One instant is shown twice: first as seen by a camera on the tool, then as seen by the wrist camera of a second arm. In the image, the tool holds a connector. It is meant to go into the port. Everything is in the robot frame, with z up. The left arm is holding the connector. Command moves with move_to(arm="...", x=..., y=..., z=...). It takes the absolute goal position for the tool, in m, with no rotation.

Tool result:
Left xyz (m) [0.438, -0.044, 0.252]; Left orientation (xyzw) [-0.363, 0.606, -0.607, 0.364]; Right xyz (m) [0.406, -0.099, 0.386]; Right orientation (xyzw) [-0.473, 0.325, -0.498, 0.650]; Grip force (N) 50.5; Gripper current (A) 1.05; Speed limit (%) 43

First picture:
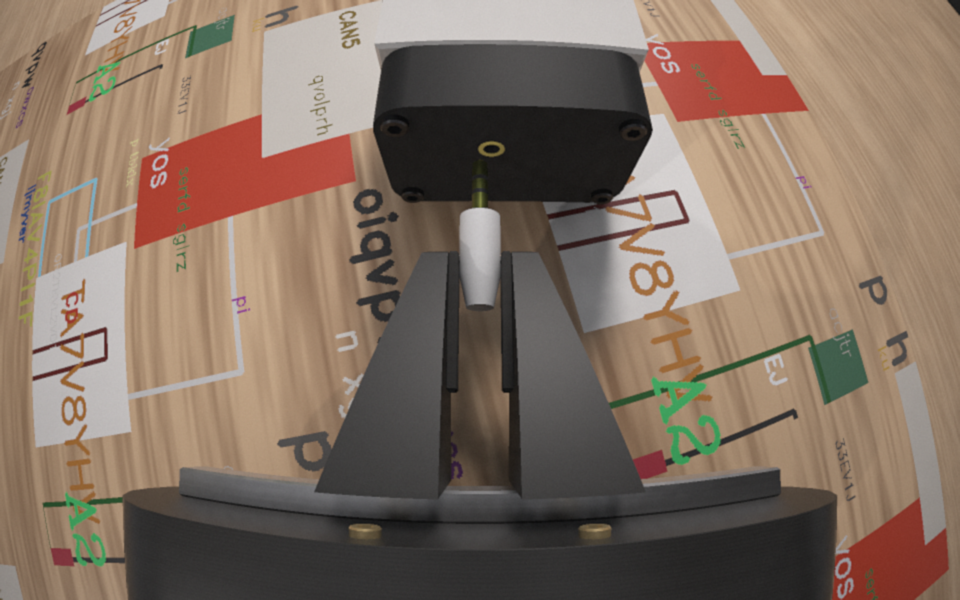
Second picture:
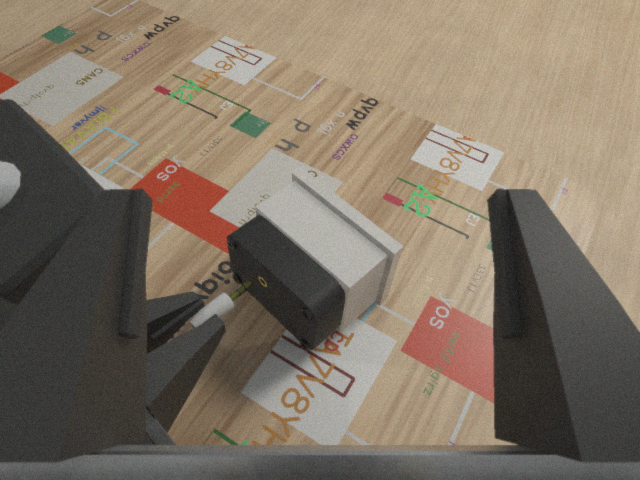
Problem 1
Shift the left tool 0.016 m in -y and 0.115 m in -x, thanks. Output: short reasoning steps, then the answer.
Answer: Now at [0.438, -0.044, 0.252]
Move by [-0.115, -0.016, 0.000]
x: 0.438 - 0.115 = 0.323
y: -0.044 - 0.016 = -0.060
z: 0.252 + 0.000 = 0.252
Answer: move_to(arm="left", x=0.323, y=-0.060, z=0.252)
